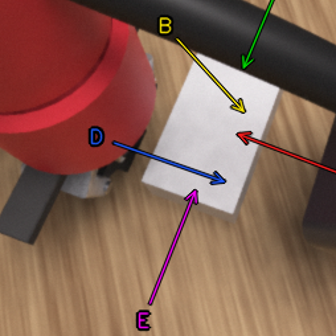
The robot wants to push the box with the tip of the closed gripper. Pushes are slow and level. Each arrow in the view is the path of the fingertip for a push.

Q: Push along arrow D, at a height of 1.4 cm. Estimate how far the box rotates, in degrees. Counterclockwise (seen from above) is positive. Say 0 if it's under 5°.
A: 41
